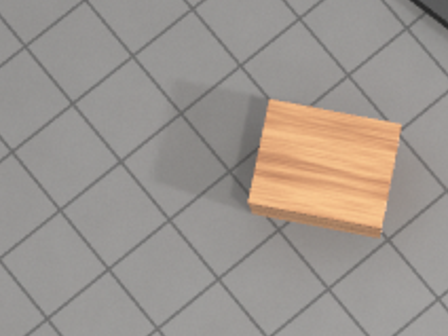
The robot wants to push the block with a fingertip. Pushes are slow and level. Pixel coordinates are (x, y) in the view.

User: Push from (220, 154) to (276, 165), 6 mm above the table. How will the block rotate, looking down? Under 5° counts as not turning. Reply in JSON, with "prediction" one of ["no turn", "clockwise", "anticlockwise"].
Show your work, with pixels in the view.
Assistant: In the view, it goes mostly right.
The center of mass is at (325, 170).
The push's line passes through the center of mass.
Pushing right, through the center of mass, slides it with almost no turn.
Answer: {"prediction": "no turn"}
